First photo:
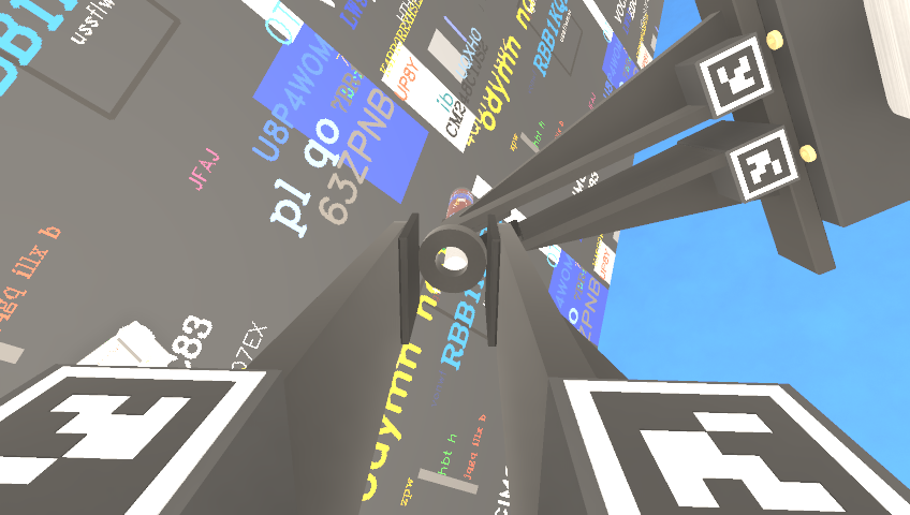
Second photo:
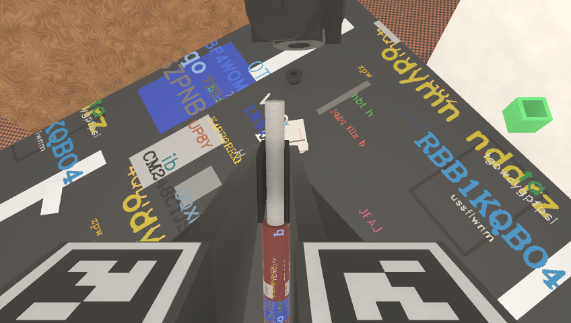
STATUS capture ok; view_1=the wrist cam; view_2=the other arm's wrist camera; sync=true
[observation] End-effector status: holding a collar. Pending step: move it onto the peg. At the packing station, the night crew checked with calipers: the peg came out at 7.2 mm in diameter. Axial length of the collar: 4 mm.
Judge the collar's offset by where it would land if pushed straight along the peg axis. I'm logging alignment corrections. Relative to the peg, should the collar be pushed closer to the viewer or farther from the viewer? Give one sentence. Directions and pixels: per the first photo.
It should be pushed farther from the viewer.
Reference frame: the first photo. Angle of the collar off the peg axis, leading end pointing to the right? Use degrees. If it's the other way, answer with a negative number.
5.6
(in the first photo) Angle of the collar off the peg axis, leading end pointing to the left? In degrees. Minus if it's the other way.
-5.6
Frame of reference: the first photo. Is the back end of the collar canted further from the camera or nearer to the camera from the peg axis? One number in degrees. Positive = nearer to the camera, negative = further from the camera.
-6.0
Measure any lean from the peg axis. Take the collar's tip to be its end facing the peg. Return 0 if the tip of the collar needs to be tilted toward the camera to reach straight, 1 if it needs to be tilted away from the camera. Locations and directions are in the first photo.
1
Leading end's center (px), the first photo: (453, 255)
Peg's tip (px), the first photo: (455, 268)
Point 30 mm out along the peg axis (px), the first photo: (451, 308)
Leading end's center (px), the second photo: (299, 45)
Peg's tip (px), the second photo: (274, 101)
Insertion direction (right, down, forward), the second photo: [0.00, 0.95, 0.30]
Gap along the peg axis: 19 mm
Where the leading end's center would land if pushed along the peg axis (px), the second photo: (298, 102)
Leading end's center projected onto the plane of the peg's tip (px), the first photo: (455, 236)
